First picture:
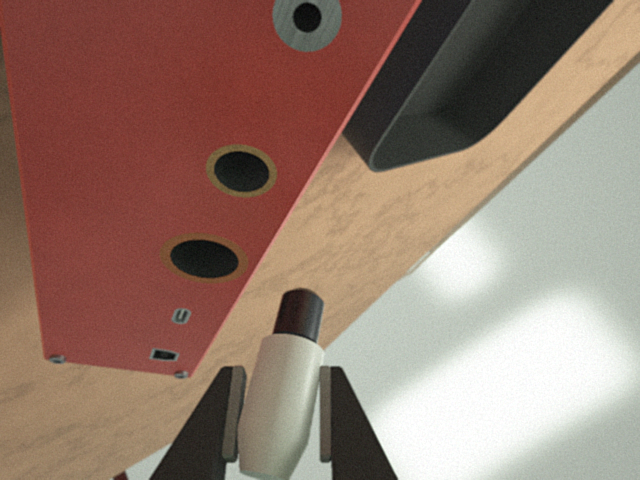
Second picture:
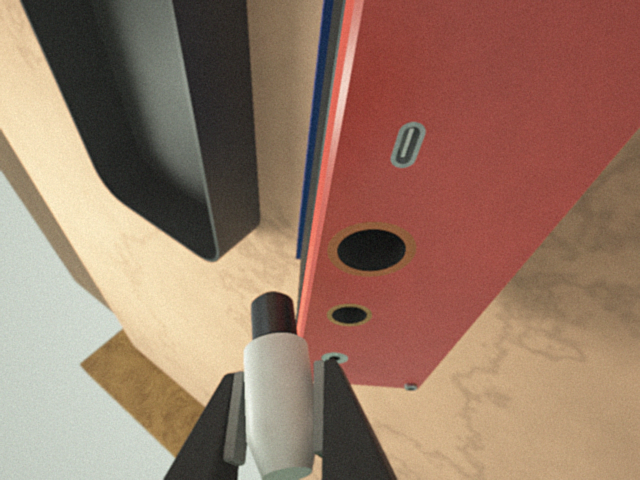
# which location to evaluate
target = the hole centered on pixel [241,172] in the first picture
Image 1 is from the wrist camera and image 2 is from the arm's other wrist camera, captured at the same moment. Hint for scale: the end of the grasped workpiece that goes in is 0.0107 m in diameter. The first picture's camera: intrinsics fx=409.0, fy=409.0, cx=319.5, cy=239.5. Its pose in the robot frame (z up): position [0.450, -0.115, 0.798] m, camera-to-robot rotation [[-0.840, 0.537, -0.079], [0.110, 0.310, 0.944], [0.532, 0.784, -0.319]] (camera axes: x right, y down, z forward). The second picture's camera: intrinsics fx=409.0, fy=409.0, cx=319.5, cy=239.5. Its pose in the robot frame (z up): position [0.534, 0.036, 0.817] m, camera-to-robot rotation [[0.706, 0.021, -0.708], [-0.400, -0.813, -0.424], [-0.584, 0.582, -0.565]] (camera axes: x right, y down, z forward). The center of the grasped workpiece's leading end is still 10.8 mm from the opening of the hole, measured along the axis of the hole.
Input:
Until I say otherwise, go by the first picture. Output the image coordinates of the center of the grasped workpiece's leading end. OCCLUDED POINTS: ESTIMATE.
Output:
[304, 295]
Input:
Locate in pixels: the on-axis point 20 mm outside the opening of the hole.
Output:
[231, 250]
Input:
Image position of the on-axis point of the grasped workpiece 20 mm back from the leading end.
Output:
[286, 374]
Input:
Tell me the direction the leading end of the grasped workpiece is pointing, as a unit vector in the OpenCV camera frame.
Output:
[0.17, -0.77, 0.61]
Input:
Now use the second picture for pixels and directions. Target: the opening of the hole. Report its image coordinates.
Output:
[349, 315]
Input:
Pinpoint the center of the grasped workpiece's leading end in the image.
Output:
[271, 300]
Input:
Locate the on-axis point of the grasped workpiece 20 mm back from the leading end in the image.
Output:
[278, 374]
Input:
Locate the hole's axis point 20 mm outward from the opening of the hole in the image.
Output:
[350, 377]
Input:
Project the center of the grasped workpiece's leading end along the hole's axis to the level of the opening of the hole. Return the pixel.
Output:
[276, 265]
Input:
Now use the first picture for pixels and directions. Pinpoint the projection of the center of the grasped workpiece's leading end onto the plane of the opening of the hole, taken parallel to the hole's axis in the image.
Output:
[304, 260]
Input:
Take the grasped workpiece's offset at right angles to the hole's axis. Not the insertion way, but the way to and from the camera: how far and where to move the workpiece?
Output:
29.7 mm closer to the camera
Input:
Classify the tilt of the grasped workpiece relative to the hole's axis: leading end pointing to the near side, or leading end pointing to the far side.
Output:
Near side
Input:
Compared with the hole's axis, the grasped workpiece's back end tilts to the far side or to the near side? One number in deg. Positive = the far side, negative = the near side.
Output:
2
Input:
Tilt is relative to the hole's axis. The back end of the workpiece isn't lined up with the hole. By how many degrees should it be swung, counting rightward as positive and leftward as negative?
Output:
+11°
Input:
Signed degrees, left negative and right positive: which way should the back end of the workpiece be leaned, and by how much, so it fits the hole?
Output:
+11°
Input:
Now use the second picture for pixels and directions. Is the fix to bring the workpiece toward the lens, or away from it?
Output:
Away from the lens, 25.2 mm.
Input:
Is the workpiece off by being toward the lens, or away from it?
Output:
Toward the lens, 25.2 mm.
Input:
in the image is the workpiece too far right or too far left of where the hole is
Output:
too far left
